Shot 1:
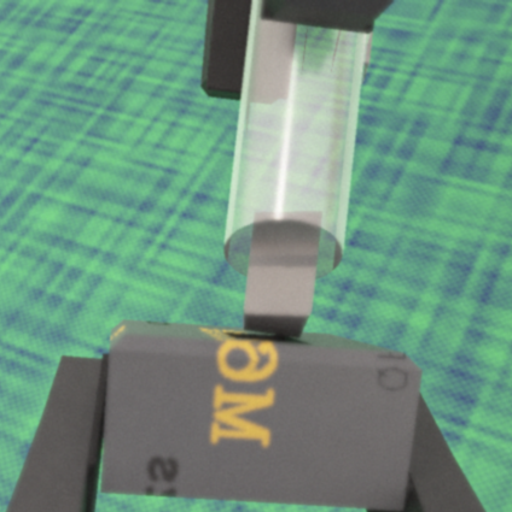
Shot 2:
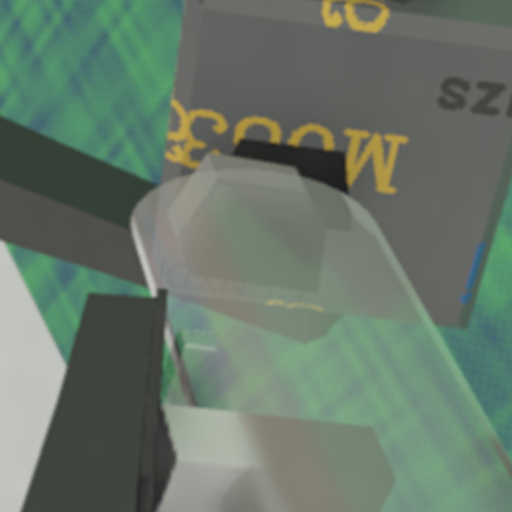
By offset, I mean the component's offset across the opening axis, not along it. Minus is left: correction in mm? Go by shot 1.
-1 mm
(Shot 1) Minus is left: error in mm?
1 mm
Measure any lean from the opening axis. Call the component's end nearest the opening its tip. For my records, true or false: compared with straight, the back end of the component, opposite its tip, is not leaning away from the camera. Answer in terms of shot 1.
False
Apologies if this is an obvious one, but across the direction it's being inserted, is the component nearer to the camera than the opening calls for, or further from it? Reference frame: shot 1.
nearer
